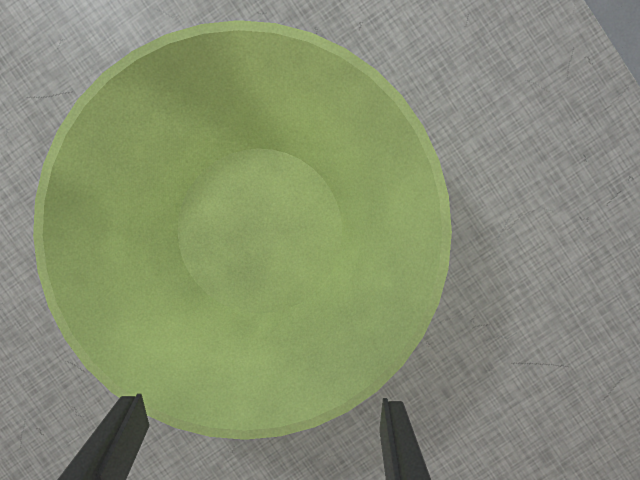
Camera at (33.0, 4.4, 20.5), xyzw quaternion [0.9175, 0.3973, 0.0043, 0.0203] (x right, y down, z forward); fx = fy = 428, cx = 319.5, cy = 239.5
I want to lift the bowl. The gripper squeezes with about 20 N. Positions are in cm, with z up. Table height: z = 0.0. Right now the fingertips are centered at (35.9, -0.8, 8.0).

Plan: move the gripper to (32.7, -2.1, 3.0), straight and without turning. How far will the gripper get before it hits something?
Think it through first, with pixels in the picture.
Path of the gripper's tip: (263, 411) to (203, 324)
Height above the table: 8.0 cm to 3.0 cm
After 4.1 cm, a finger hits the bowl at (113, 362).
Answer: About 4.1 cm

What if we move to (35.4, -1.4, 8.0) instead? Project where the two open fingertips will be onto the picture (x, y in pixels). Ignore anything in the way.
(120, 412) and (354, 417)

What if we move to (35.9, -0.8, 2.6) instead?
(198, 354) and (363, 357)

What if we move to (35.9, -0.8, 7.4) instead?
(153, 402) and (378, 406)

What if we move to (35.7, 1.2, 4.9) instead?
(215, 333) and (405, 336)

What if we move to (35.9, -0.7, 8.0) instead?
(147, 408) and (382, 412)

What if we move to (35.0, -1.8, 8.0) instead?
(102, 411) and (336, 415)

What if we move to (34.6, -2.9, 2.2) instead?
(145, 364) and (306, 367)
